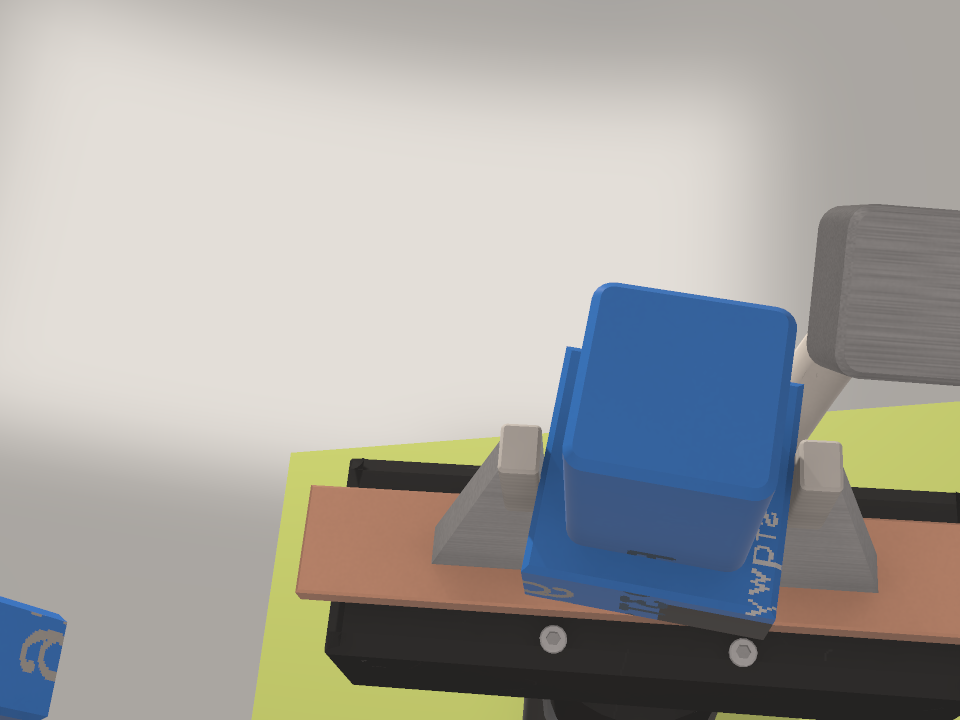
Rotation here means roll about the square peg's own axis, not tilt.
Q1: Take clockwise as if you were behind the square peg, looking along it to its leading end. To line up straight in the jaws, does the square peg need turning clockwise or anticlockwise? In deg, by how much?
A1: clockwise, 7°
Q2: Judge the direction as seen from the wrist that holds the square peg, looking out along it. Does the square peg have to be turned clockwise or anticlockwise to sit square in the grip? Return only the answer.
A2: clockwise
